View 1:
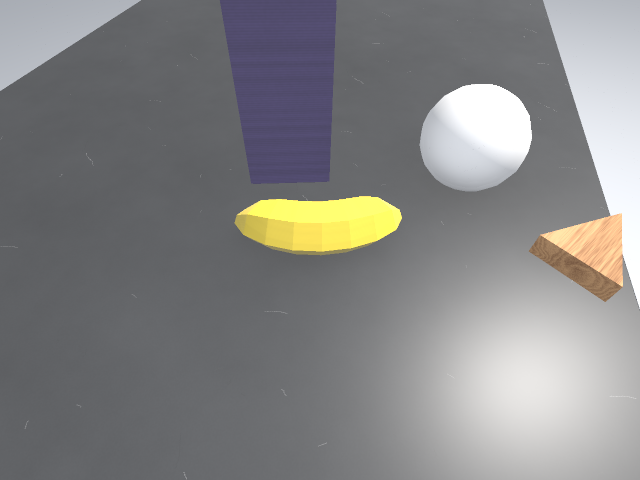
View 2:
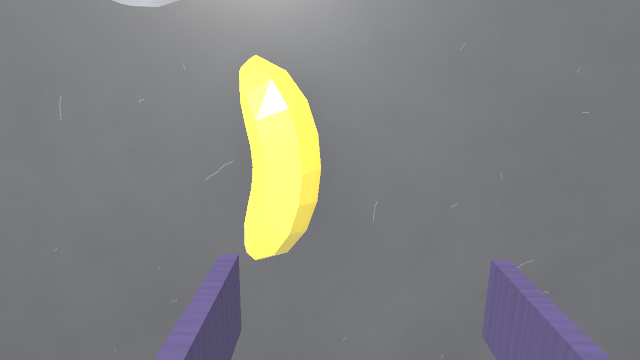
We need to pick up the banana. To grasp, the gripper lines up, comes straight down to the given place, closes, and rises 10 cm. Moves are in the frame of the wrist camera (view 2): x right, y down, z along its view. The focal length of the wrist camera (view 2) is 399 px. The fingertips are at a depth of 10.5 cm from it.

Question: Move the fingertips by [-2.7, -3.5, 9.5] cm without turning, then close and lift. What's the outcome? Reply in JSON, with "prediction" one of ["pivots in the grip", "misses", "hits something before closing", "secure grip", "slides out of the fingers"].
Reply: {"prediction": "secure grip"}

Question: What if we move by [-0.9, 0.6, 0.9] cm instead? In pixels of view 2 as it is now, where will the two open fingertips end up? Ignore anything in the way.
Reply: [215, 303] and [439, 308]

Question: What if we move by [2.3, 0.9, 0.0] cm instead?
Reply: [327, 324] and [571, 331]

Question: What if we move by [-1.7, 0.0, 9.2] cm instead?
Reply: [242, 239] and [372, 242]
